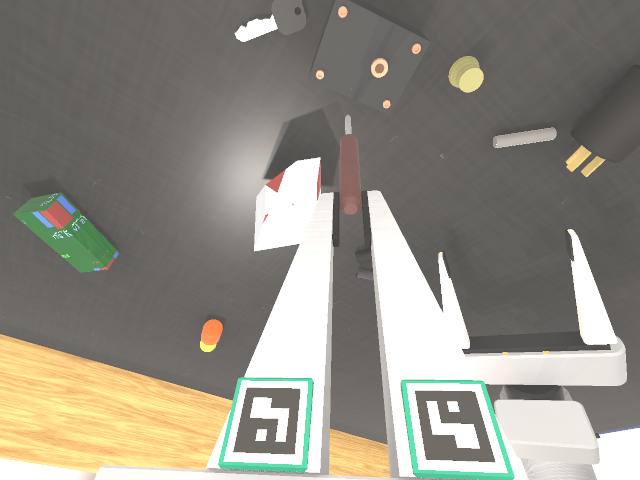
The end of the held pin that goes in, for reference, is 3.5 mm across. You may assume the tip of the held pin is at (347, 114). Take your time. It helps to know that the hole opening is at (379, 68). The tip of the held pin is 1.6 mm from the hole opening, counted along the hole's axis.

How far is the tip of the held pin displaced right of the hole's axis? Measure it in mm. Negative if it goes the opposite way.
-22.0

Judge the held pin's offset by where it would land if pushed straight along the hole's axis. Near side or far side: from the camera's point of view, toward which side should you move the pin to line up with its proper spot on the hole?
Near side

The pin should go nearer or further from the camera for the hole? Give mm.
Nearer, 21.5 mm.
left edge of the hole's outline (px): (374, 69)
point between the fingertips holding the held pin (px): (350, 195)
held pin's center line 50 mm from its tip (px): (349, 154)
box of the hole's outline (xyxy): [374, 63, 384, 73]
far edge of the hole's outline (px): (380, 73)
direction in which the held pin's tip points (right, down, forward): [0.05, -0.70, 0.72]
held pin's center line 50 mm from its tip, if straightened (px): (349, 154)
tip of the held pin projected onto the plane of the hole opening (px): (347, 113)
